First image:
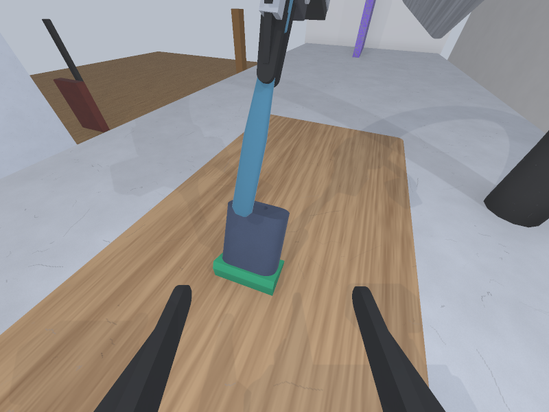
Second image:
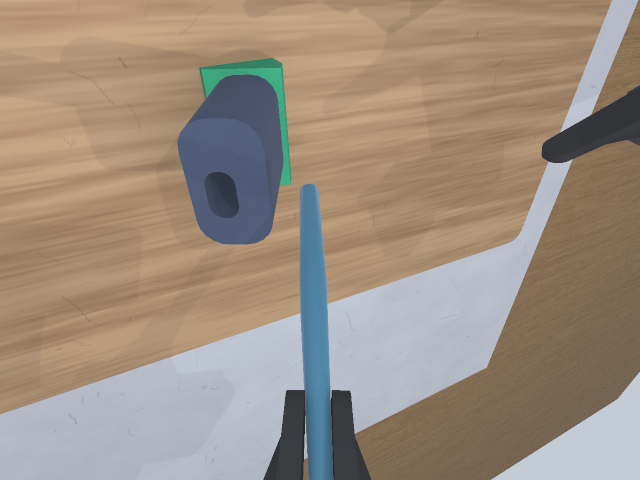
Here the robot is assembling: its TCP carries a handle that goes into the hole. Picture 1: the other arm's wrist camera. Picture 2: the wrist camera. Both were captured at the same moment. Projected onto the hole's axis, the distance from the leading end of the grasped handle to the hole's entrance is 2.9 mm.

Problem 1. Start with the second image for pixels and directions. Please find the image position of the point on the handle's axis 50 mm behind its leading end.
[313, 292]

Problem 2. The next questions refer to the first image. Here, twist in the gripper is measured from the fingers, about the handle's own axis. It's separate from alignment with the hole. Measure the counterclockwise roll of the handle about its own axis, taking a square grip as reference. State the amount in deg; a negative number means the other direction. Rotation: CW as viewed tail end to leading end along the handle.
0

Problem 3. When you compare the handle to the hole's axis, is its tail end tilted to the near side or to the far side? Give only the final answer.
near side

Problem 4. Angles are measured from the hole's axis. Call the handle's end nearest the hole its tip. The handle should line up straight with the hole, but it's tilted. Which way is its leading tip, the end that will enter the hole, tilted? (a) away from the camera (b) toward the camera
a

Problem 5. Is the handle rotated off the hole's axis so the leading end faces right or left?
left

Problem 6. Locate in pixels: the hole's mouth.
[256, 206]

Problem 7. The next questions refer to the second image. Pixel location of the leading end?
[309, 198]

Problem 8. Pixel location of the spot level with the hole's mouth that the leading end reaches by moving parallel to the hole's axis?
[309, 193]

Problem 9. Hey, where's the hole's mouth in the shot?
[222, 195]

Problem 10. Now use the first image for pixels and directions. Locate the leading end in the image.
[241, 214]

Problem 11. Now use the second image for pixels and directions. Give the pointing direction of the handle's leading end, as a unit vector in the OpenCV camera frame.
[-0.05, -0.55, 0.84]

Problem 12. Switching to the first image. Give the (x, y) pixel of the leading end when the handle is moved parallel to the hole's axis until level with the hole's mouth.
[240, 218]

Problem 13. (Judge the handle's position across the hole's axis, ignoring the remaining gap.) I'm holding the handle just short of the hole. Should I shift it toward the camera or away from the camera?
I should shift it away from the camera.

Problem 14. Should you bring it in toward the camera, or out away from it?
Out away from it

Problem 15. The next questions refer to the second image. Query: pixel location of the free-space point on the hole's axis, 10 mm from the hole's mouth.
[215, 211]

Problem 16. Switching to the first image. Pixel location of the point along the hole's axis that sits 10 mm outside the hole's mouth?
[258, 194]
